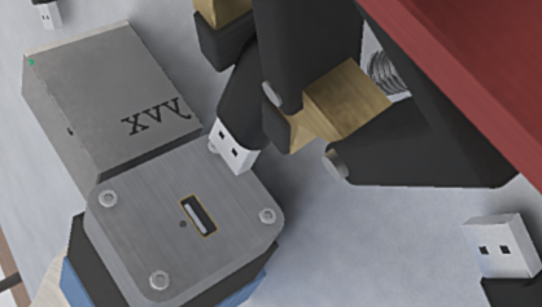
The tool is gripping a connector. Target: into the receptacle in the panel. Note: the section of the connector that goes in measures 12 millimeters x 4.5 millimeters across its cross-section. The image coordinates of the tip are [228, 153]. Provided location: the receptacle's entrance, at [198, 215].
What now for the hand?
It's lined up and straight, so push it straight in.

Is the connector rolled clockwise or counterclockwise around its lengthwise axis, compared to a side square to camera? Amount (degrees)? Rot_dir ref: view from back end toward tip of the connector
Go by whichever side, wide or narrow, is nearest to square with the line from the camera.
clockwise, 31.6°
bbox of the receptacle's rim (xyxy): [179, 194, 218, 237]
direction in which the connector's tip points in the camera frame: [-0.31, 0.62, 0.72]

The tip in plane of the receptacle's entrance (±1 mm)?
no
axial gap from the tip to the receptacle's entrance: 33.0 mm
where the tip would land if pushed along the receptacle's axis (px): [198, 216]
